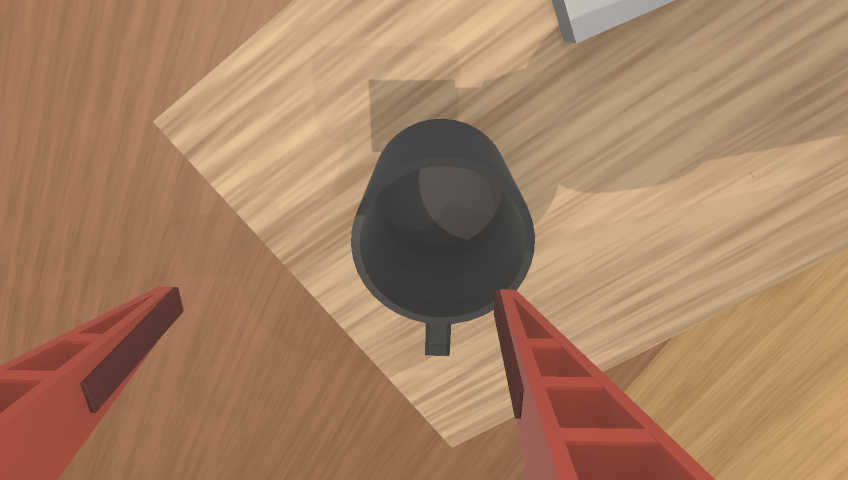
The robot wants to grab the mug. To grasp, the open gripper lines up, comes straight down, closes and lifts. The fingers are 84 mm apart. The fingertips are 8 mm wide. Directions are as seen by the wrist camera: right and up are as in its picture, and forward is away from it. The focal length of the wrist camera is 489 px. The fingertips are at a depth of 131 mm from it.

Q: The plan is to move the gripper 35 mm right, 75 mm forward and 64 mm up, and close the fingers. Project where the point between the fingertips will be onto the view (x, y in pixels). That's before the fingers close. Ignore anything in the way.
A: [450, 126]

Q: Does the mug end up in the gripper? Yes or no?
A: No

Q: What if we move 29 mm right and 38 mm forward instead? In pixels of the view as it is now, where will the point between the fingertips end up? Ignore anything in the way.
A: [439, 286]

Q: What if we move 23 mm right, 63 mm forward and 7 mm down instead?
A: [422, 299]

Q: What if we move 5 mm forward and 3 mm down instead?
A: [340, 307]

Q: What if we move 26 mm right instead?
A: [434, 300]
